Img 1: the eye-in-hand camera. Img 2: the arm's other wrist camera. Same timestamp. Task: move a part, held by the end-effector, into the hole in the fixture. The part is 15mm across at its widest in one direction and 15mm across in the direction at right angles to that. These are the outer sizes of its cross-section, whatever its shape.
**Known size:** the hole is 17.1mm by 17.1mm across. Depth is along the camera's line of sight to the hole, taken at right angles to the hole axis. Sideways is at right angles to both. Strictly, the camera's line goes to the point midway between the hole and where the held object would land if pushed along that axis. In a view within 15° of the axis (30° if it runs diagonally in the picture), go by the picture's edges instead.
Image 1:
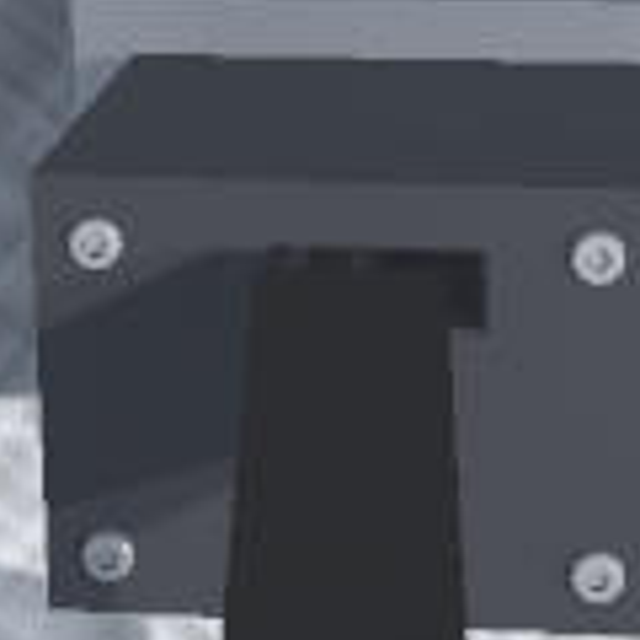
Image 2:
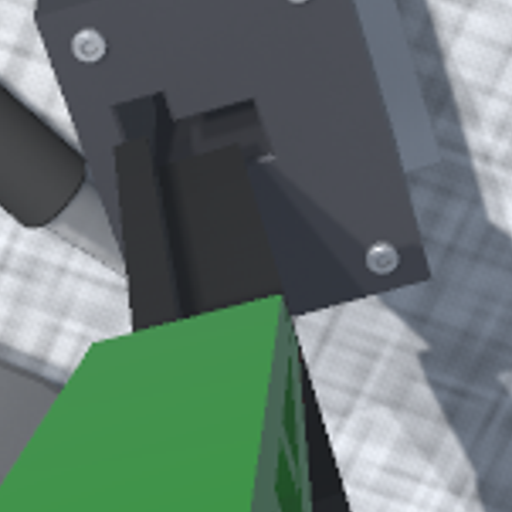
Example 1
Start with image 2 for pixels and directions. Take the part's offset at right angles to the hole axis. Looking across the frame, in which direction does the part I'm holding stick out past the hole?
To the left.
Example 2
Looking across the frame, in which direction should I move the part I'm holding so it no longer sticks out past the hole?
To the right.
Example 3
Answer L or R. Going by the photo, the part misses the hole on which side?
L
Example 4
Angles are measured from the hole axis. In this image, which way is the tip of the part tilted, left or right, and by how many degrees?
Left, 3.6 degrees
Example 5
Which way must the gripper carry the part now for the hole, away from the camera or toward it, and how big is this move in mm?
Toward the camera, 1.8 mm.
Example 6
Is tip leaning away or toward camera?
away
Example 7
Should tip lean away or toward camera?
toward
